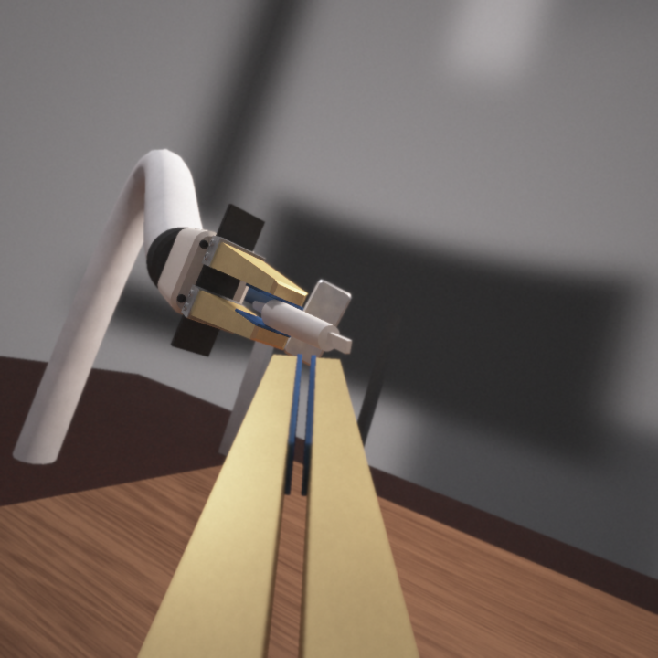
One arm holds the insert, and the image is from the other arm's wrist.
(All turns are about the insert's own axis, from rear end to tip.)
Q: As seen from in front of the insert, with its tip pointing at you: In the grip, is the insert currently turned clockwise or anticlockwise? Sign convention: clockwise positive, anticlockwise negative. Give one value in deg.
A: -16
